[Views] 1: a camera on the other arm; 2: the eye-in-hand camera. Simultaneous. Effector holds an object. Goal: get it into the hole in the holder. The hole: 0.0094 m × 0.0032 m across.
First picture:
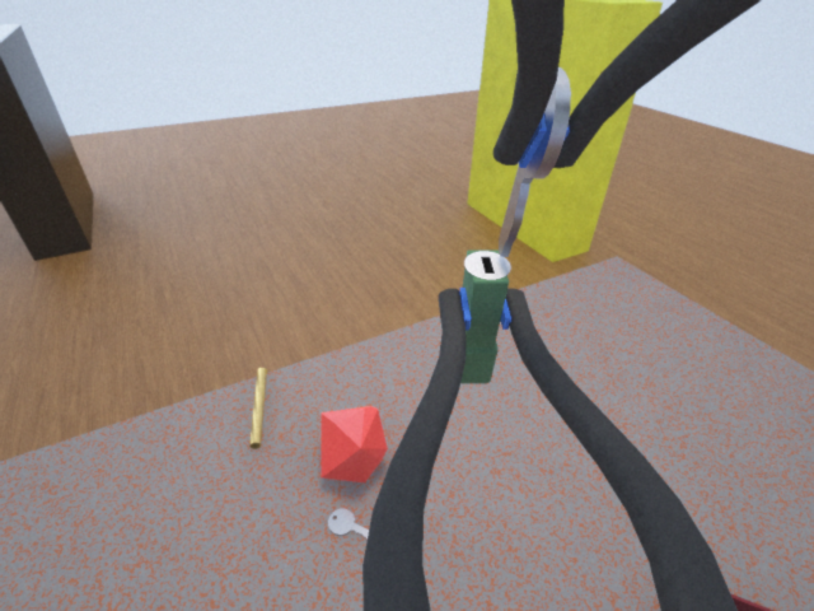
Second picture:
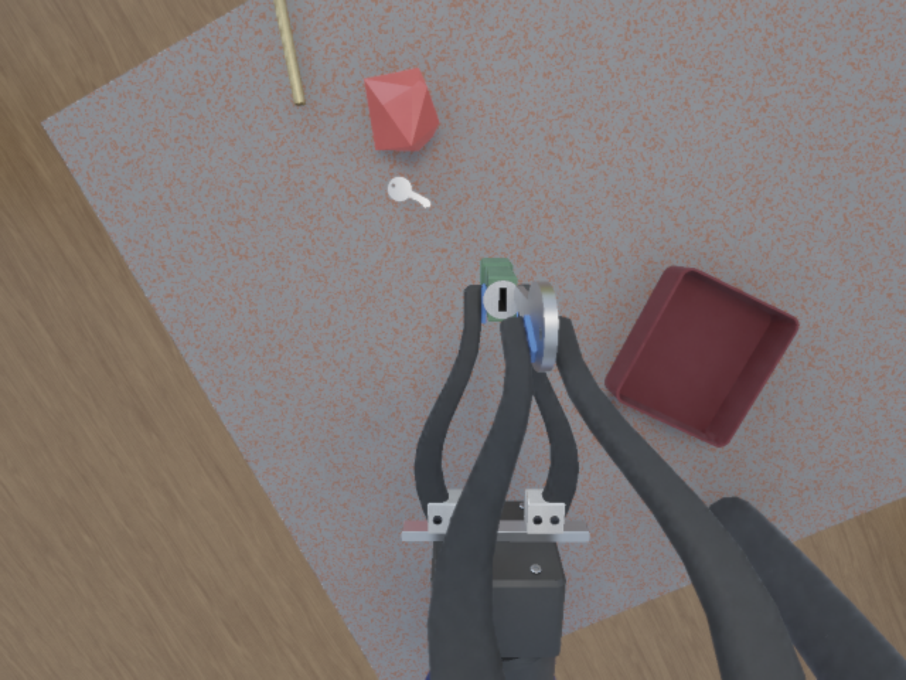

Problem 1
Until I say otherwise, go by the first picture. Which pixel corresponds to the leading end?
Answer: (503, 254)

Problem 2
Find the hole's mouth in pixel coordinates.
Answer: (487, 264)

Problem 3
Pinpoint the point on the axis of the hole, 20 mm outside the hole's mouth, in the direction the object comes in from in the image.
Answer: (497, 210)

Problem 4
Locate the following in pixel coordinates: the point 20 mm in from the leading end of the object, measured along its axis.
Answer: (518, 200)

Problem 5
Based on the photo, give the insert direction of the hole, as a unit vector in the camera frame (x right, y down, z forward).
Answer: [-0.02, 0.74, 0.68]

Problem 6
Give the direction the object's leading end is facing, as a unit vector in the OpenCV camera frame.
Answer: [-0.08, 0.72, 0.69]

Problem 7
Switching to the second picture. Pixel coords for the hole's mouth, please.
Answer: (502, 299)

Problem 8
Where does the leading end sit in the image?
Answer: (517, 295)

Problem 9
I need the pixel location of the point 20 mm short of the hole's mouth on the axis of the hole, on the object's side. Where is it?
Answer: (507, 311)

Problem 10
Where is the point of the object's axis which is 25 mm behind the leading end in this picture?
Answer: (529, 311)

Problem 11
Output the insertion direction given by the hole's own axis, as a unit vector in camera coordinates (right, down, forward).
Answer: [0.01, -0.28, 0.96]

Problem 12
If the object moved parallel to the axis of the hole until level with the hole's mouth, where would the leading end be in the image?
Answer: (516, 293)

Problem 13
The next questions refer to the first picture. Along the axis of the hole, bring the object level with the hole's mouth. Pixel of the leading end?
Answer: (502, 260)

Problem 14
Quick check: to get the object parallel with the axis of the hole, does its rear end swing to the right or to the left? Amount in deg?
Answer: 4° left

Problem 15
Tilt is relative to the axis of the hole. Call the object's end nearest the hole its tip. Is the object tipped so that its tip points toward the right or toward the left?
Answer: Its tip points toward the left.

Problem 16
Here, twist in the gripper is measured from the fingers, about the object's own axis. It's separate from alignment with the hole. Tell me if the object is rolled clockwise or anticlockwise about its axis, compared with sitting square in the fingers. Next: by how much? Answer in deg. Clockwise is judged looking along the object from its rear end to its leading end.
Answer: 0°

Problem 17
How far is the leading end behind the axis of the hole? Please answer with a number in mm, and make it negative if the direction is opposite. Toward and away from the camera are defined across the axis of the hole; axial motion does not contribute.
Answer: 3.7

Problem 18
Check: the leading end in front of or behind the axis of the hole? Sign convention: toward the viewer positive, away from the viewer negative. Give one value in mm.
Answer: -3.7

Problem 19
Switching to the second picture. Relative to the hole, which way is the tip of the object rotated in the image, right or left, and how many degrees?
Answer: Left, 3 degrees

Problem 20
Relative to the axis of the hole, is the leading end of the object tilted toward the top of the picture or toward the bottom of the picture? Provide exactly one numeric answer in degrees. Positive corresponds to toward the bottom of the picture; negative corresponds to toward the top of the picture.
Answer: -1

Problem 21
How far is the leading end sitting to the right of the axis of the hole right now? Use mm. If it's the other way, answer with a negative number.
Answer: 5.2
